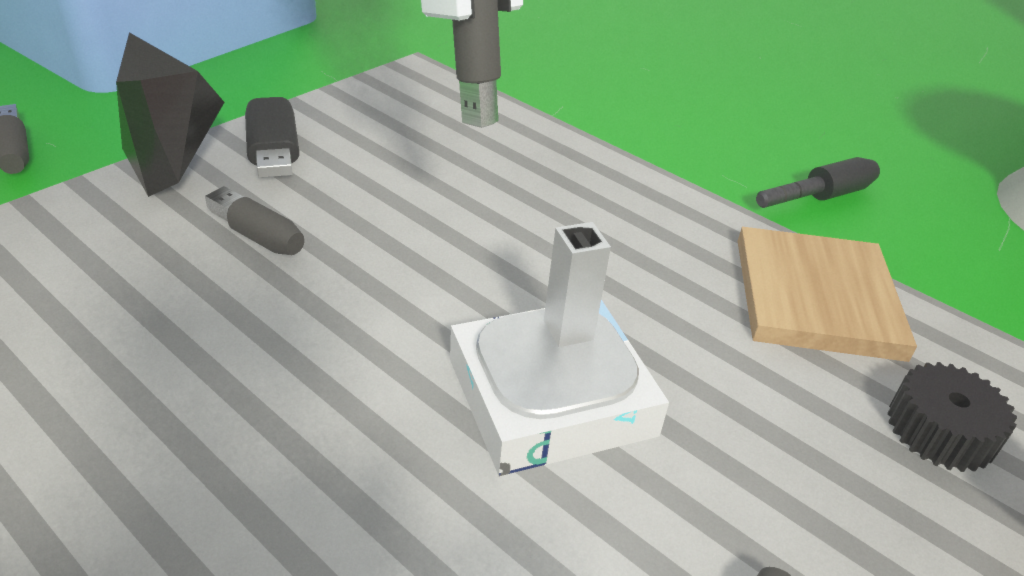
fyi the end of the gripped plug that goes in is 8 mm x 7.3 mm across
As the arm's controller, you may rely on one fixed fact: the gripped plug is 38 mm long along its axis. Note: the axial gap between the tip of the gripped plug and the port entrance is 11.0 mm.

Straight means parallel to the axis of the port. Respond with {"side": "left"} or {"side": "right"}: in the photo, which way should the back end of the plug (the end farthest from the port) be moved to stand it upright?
{"side": "right"}

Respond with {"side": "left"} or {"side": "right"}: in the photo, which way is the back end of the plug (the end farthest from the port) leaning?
{"side": "left"}

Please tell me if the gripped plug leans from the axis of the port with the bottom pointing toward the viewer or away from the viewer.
Toward

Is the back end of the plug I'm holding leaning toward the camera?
No.

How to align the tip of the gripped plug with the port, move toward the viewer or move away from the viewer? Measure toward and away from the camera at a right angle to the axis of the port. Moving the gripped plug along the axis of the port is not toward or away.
Toward

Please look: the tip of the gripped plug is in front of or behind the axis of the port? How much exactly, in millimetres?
Behind, 33 mm

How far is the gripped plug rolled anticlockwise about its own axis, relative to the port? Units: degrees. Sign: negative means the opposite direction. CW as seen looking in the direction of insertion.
23

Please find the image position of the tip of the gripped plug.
(481, 122)

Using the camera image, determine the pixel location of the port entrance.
(582, 237)

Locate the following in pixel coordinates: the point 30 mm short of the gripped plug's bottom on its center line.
(474, 7)

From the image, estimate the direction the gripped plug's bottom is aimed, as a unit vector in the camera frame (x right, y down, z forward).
[0.05, 0.89, 0.45]

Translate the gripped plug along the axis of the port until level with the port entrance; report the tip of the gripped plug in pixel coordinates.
(480, 157)
